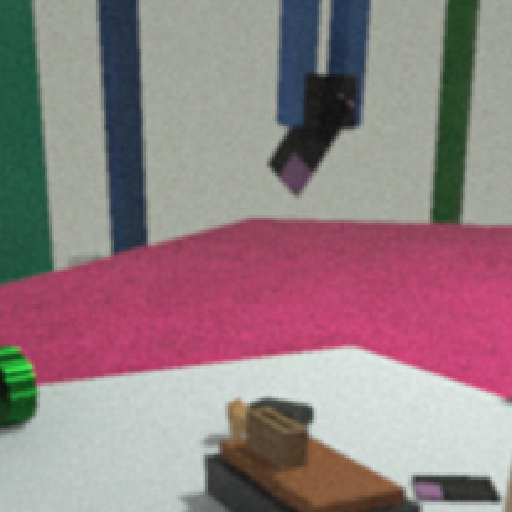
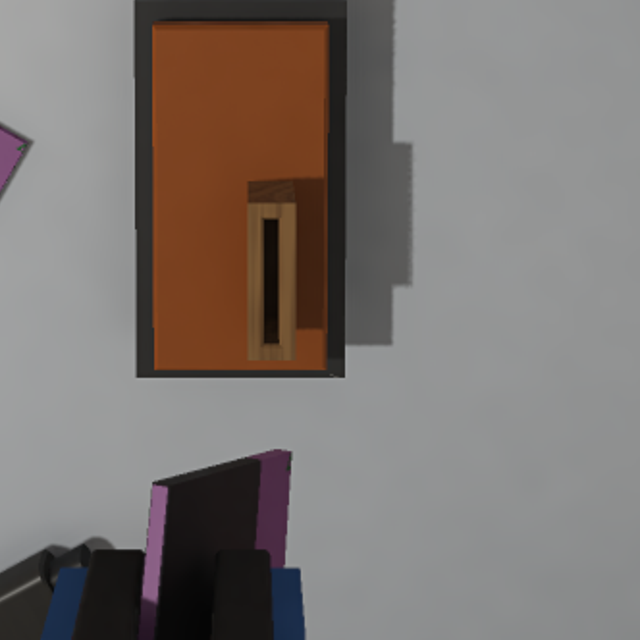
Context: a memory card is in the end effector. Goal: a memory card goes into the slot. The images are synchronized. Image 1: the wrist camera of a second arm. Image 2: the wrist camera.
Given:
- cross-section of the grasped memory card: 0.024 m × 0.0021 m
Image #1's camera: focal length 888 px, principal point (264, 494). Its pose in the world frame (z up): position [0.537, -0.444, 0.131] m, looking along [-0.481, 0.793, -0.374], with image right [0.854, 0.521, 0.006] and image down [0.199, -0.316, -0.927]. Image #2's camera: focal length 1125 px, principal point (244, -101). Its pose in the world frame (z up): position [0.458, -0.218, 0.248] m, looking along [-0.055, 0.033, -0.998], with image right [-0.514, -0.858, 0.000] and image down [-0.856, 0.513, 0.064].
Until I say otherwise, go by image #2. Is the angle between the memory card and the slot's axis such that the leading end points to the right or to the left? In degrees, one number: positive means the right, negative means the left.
24
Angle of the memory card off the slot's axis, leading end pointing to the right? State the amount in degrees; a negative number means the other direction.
24
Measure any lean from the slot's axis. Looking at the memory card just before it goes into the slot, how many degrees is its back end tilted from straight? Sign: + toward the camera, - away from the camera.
+25°
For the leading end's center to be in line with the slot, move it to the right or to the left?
right
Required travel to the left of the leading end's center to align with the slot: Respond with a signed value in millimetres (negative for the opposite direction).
-1
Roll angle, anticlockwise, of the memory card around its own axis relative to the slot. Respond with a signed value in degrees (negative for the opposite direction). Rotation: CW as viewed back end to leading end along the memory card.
0
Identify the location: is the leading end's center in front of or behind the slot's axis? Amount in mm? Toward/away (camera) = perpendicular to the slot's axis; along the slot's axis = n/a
0 mm
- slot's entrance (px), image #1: (276, 419)
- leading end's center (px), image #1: (281, 180)
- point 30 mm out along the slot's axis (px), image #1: (277, 337)
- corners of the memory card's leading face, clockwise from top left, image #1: (266, 164), (271, 167), (297, 198), (293, 195)
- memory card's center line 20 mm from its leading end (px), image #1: (316, 126)
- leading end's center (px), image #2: (277, 558)
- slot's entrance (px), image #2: (271, 282)
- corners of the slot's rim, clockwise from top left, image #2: (264, 219), (279, 219), (279, 345), (263, 345)
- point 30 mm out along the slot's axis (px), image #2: (276, 355)
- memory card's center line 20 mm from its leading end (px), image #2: (203, 594)
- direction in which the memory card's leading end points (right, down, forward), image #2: [0.42, 0.31, 0.85]
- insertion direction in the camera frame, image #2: [0.00, -0.06, 1.00]
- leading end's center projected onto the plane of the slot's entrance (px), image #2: (265, 284)
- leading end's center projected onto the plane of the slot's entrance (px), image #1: (278, 418)
